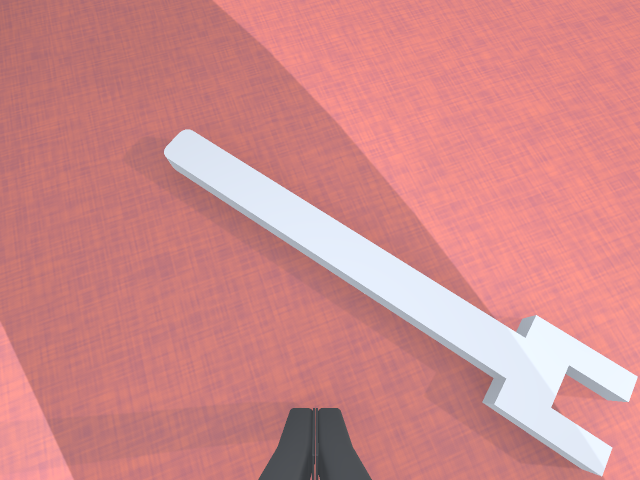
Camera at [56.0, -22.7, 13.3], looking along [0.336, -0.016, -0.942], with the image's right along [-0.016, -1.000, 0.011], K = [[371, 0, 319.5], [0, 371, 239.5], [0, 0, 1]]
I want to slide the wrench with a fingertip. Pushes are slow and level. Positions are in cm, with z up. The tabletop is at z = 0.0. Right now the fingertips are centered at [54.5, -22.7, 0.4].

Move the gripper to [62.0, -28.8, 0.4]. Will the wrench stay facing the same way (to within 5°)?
No

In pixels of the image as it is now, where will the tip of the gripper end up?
[472, 202]

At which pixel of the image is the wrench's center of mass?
[387, 280]
